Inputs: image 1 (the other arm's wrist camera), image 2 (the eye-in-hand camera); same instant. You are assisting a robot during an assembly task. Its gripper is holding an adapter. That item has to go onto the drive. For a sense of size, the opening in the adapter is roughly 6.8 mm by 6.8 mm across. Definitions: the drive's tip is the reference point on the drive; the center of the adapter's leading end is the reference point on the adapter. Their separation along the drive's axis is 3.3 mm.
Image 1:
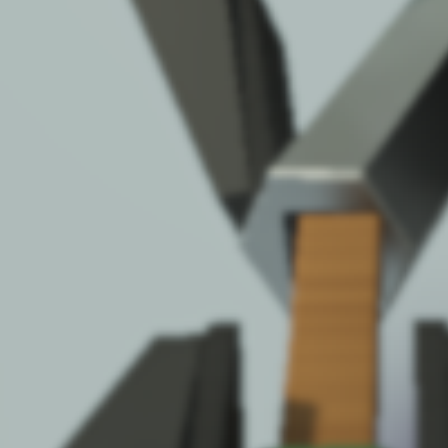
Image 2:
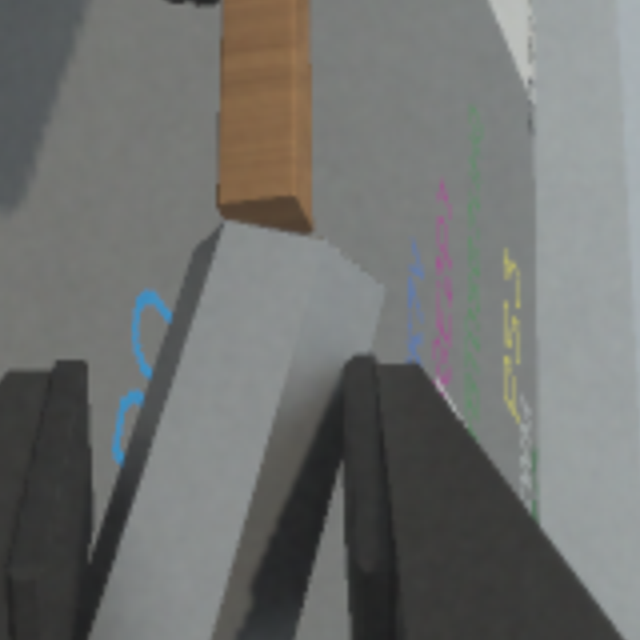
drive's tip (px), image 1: (341, 251)
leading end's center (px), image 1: (324, 249)
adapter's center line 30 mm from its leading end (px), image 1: (426, 102)
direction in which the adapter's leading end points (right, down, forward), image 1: [-0.28, 0.23, -0.93]
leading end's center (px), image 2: (289, 265)
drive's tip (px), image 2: (265, 218)
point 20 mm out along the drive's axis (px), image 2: (263, 476)
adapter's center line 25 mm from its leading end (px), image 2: (189, 600)
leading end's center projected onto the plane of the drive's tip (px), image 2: (289, 226)
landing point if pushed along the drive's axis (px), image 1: (323, 270)

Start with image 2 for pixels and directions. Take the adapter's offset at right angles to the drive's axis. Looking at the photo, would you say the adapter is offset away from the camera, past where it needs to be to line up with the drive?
Yes

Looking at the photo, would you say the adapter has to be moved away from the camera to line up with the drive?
No

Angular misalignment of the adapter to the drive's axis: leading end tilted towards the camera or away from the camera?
towards

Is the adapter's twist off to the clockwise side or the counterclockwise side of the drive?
clockwise

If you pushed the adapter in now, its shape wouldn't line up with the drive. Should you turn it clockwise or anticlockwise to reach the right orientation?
Turn it anticlockwise.
